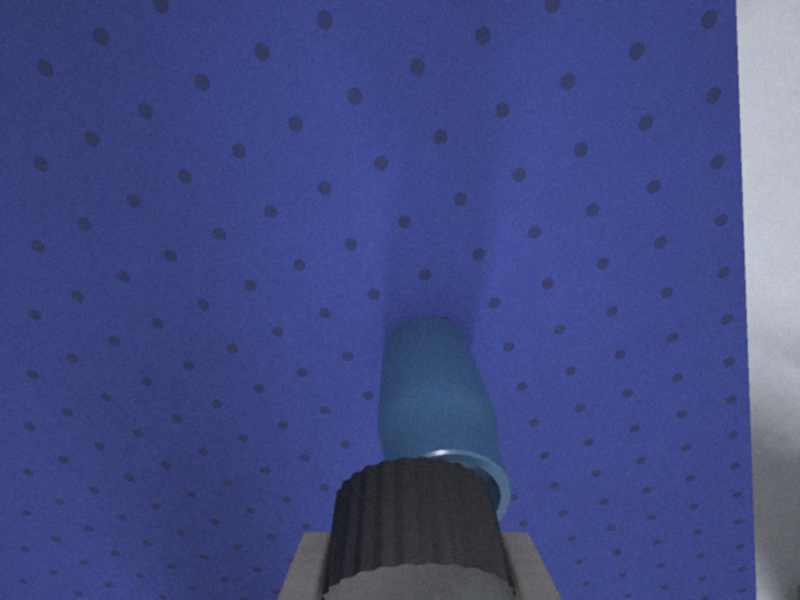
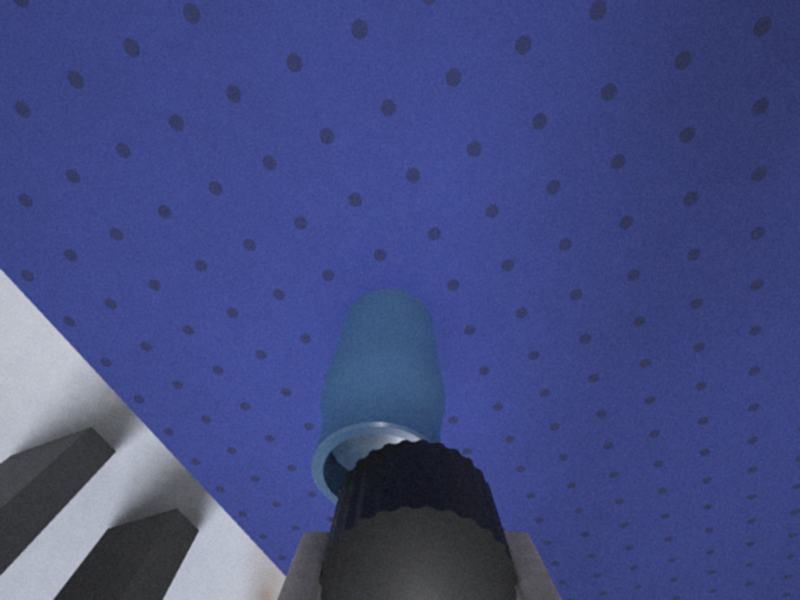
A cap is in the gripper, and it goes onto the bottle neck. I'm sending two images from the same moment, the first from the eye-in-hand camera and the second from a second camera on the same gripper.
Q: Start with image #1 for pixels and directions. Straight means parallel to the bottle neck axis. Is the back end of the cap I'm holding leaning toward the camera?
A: No.
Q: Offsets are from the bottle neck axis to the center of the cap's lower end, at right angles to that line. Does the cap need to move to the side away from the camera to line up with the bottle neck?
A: Yes
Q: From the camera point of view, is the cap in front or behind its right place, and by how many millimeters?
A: In front, 7.1 mm
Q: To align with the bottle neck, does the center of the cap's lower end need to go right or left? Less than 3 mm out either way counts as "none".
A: right
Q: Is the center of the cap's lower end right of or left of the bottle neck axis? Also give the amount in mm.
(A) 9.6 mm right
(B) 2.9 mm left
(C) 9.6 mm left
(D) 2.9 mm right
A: C
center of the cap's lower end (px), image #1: (413, 502)
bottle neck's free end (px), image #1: (448, 501)
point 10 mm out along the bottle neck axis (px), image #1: (453, 535)
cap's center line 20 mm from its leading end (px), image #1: (418, 597)
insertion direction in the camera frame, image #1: [-0.01, -0.37, 0.93]
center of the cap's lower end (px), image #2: (415, 507)
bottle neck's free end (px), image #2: (377, 474)
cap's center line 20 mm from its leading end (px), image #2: (417, 583)
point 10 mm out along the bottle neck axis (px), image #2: (375, 509)
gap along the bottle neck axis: 5.1 mm
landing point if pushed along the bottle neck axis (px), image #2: (414, 490)
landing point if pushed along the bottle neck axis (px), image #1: (412, 486)
